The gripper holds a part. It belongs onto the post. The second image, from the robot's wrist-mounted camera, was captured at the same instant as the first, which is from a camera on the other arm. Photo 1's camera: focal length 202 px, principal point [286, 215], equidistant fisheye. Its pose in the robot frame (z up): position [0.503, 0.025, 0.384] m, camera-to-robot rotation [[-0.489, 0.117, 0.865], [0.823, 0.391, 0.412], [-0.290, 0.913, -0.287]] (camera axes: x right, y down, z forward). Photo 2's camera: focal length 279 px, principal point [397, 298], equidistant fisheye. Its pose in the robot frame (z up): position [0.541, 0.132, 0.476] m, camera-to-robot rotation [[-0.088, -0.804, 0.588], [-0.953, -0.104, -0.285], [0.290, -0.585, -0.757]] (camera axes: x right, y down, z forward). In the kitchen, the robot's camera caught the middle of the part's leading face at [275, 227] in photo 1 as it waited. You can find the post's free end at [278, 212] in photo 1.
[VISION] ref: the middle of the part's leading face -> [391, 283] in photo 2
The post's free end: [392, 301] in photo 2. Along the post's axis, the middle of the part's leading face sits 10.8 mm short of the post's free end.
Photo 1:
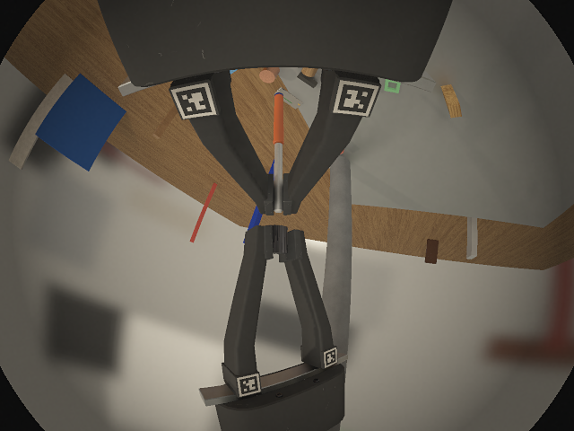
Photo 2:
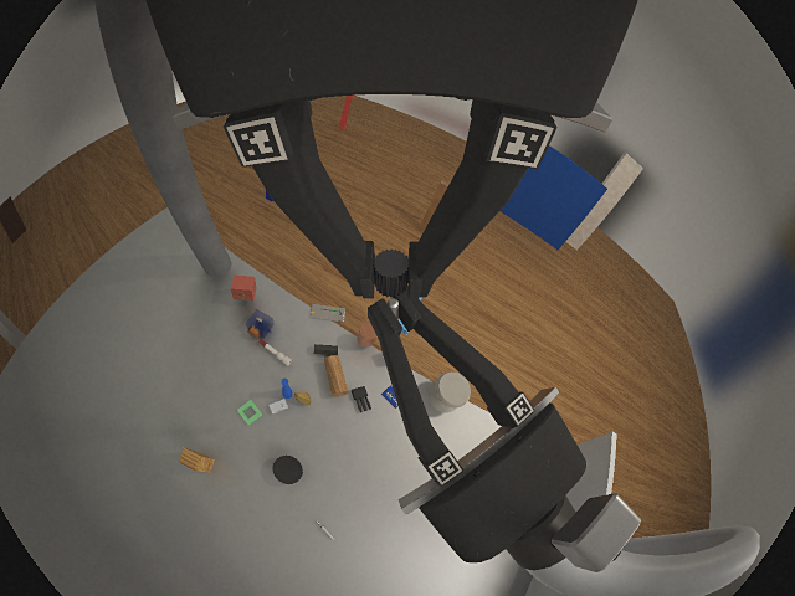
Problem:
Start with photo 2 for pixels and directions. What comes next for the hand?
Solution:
Move the part 1.1 mm right and 7.2 mm closer to the camera. Then guide it straight on.
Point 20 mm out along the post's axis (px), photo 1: [278, 237]
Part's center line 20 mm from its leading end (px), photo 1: [274, 251]
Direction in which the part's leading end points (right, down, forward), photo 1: [0.01, -0.97, 0.25]
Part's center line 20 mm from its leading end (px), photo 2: [391, 263]
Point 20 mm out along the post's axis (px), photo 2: [392, 285]
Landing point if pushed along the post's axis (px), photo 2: [391, 292]
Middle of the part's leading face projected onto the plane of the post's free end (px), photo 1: [275, 214]
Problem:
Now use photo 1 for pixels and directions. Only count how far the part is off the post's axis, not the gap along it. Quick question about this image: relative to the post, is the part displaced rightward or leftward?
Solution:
It's displaced leftward.
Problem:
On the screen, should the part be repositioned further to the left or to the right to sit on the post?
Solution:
It should be repositioned further to the right.
